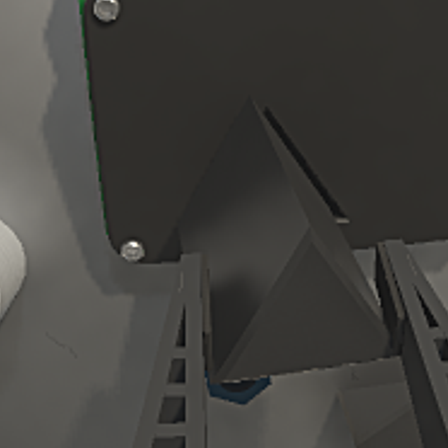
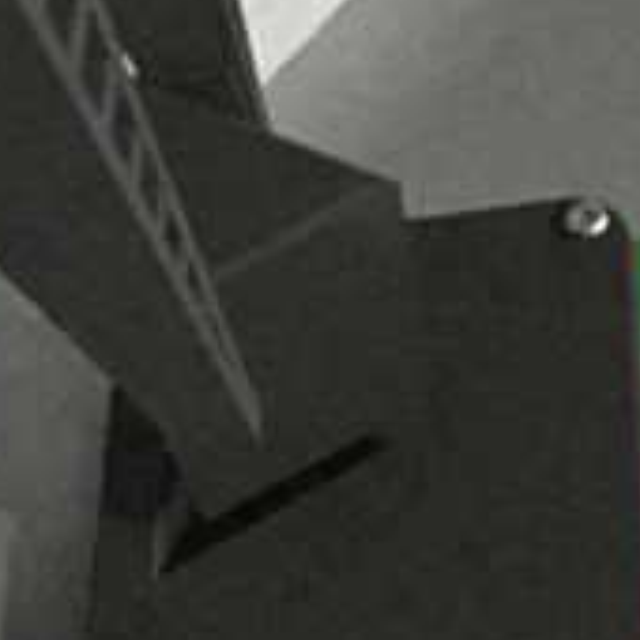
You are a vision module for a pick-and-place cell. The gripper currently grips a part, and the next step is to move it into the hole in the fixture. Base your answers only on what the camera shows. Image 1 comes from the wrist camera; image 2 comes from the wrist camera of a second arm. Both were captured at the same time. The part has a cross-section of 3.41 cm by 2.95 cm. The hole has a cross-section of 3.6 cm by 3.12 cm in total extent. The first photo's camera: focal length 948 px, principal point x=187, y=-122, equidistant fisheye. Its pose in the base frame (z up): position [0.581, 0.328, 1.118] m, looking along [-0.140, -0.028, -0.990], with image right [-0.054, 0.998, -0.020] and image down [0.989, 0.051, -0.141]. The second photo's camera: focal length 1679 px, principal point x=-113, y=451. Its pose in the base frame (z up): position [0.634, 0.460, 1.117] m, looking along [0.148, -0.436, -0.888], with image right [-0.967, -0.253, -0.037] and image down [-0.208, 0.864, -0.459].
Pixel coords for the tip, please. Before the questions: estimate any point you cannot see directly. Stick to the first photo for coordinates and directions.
x=251, y=175
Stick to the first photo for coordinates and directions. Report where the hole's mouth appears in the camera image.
x=268, y=189
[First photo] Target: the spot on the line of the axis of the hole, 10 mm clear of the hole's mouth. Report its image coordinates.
x=272, y=214
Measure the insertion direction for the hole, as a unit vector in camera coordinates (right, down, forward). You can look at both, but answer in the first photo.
[0.00, -0.26, 0.97]
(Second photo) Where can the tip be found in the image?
x=284, y=406
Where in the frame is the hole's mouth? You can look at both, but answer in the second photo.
x=236, y=456
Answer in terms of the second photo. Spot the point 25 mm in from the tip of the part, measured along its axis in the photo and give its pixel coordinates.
x=257, y=328
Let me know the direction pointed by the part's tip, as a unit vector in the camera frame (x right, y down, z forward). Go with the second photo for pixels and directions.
[0.34, 0.37, 0.86]
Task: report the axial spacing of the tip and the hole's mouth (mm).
6
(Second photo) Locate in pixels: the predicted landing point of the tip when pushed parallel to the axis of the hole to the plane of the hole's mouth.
x=294, y=426
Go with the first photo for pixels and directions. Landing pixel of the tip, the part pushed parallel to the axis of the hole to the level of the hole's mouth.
x=249, y=161
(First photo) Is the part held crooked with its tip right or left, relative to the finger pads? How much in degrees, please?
6.3° left
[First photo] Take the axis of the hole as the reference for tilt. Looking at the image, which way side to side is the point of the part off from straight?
Left
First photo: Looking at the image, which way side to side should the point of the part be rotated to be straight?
Right
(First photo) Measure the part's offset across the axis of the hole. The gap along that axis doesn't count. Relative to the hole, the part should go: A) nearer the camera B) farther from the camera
B
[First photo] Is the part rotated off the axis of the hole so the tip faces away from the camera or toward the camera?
away
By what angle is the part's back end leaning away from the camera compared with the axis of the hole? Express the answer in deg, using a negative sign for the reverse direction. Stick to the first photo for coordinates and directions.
-5.5
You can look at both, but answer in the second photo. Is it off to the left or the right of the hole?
right
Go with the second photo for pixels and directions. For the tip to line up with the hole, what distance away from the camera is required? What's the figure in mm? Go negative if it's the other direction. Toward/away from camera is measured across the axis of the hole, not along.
0
